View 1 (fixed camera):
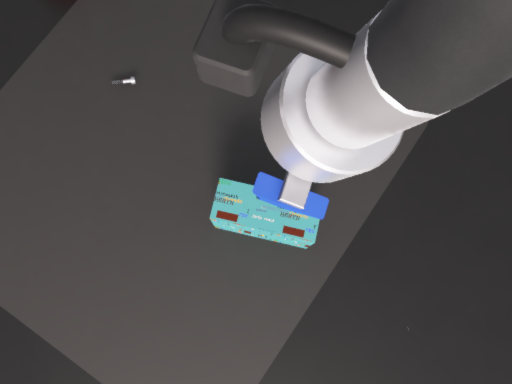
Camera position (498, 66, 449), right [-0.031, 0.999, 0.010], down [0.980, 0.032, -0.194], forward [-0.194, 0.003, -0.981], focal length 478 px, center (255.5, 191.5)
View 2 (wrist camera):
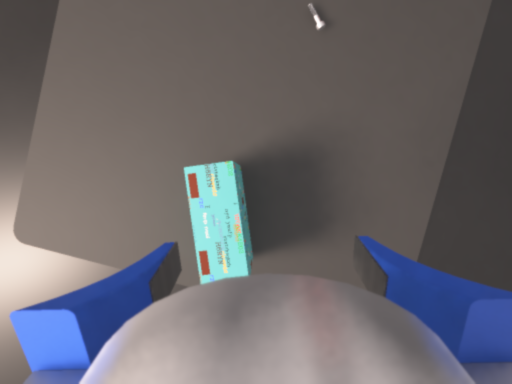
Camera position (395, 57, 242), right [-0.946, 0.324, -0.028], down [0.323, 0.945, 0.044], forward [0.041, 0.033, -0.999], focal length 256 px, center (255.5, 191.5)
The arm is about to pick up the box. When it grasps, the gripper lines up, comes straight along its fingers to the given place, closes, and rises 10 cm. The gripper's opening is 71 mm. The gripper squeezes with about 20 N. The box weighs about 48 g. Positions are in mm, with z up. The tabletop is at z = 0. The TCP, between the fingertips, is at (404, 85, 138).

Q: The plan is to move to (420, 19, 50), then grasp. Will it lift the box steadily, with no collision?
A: No.

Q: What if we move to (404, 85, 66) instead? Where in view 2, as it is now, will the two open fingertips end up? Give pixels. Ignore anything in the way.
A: (213, 225) and (316, 221)

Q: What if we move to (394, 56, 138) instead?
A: (177, 180) and (353, 173)

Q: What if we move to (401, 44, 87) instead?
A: (189, 166) and (306, 161)

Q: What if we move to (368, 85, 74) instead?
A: (262, 210) and (371, 206)
